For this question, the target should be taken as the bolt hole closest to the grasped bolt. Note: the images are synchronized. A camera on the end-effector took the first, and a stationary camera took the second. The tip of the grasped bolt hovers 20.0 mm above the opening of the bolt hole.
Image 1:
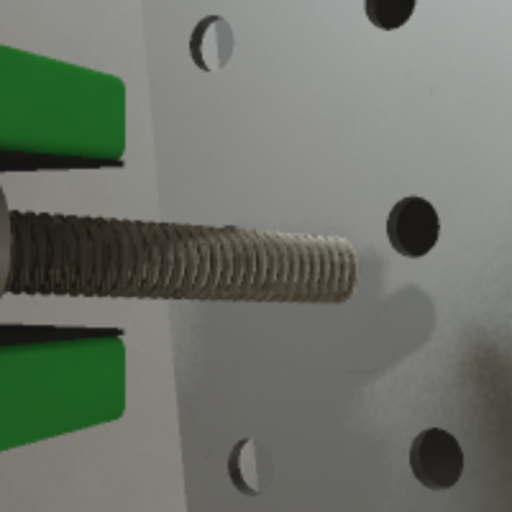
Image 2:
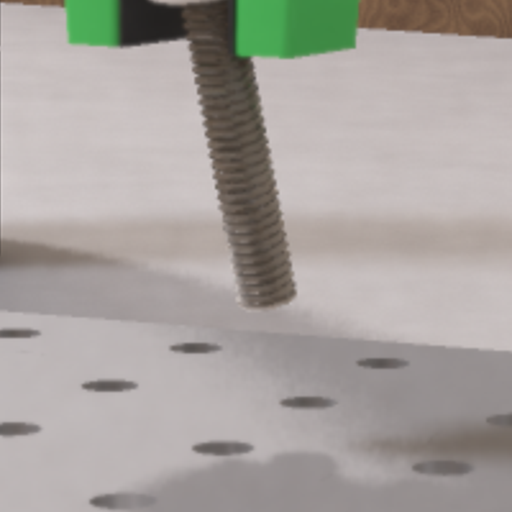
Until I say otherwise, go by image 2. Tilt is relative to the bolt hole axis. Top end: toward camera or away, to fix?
away
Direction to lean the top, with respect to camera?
Away from the camera.
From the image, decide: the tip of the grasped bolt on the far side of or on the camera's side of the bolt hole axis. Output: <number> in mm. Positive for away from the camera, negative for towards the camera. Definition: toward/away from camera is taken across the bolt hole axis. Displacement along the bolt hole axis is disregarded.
-0.8
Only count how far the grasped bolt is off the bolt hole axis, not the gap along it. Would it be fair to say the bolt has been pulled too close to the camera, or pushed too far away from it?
pulled
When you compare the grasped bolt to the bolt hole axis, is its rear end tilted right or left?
left
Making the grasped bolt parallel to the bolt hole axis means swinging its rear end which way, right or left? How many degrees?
right, 10°
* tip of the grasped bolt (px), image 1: (340, 270)
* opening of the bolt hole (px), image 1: (412, 227)
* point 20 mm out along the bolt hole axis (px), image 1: (324, 224)
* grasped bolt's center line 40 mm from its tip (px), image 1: (7, 252)
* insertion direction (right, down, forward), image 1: [0.46, 0.00, 0.89]
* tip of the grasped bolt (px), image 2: (268, 300)
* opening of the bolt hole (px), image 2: (223, 448)
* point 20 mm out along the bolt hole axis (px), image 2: (223, 298)
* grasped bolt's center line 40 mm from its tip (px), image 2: (212, 9)
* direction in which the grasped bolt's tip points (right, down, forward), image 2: [0.13, 0.91, 0.39]
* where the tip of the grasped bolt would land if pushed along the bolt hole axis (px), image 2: (267, 449)
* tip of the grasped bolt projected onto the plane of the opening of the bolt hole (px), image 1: (426, 268)
